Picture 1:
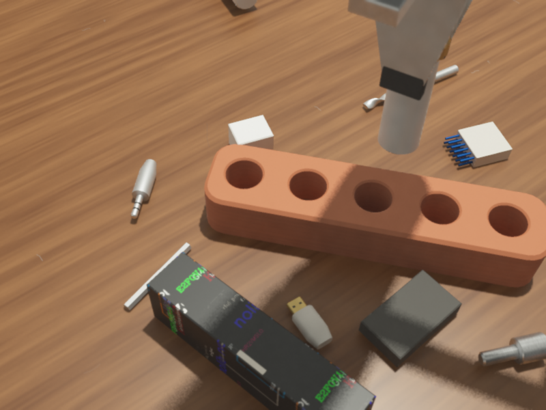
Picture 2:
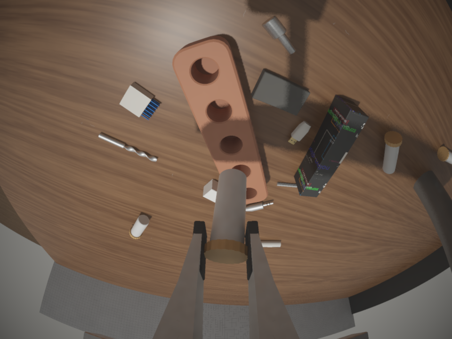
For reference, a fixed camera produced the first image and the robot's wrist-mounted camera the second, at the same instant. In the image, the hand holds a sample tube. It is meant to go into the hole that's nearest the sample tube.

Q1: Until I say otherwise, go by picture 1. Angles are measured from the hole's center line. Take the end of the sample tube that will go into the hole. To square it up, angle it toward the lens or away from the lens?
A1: Away from the lens

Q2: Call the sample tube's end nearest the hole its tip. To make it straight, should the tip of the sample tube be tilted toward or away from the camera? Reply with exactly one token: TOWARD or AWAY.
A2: AWAY
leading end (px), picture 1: (398, 142)
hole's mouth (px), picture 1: (373, 195)
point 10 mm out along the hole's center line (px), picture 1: (376, 183)
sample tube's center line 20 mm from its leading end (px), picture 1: (405, 106)
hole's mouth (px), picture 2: (231, 145)
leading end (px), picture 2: (232, 177)
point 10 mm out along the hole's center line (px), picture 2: (231, 153)
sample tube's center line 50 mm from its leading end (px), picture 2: (226, 250)
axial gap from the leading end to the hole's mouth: 0.042 m
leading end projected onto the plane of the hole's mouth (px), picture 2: (231, 140)
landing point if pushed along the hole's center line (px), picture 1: (383, 200)
